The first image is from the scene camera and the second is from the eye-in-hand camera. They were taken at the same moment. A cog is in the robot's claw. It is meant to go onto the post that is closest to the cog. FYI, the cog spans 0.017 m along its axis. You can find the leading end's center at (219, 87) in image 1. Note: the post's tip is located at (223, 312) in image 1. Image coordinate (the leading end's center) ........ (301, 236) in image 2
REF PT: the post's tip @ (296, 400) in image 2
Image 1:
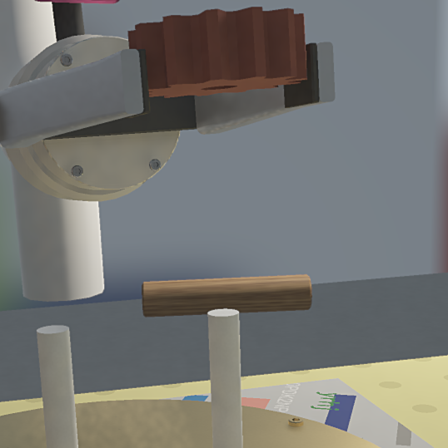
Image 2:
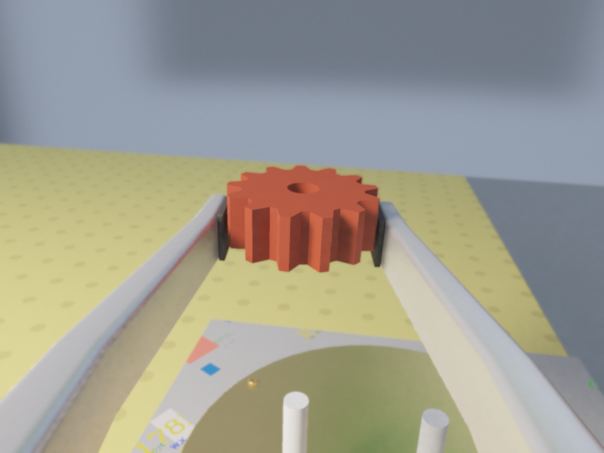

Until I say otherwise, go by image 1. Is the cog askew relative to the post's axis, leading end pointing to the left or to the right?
right

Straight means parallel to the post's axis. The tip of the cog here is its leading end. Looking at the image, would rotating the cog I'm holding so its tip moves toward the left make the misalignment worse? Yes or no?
No

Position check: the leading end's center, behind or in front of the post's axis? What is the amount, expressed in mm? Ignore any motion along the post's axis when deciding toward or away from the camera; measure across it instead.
in front, 2 mm

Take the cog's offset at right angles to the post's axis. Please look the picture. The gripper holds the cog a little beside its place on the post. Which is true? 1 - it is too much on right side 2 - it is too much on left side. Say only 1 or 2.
1

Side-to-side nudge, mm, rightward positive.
-1 mm

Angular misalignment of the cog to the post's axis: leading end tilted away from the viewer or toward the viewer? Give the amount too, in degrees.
toward, 3°

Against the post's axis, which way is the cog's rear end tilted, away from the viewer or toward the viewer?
away
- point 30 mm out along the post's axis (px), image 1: (220, 214)
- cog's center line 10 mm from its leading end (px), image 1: (216, 51)
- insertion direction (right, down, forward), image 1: [0.05, 0.97, 0.22]
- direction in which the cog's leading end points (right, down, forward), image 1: [0.08, 0.98, 0.17]
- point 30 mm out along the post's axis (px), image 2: (298, 333)
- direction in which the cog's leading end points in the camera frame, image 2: [-0.04, 0.91, 0.41]
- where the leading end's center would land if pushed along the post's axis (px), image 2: (296, 395)
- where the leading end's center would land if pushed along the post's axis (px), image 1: (226, 314)

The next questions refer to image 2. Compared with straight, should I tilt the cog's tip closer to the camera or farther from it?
Closer to the camera.

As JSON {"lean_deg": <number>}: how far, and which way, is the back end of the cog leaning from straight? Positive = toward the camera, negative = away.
{"lean_deg": 3}
